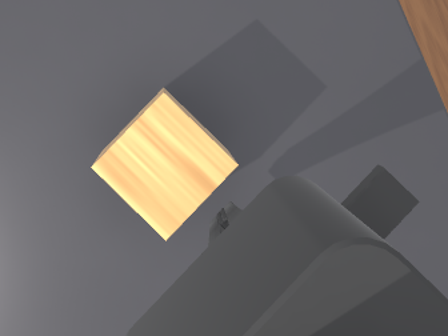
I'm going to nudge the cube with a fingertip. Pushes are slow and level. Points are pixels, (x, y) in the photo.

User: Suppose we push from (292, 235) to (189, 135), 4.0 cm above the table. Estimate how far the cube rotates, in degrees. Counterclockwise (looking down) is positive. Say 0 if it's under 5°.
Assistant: 28
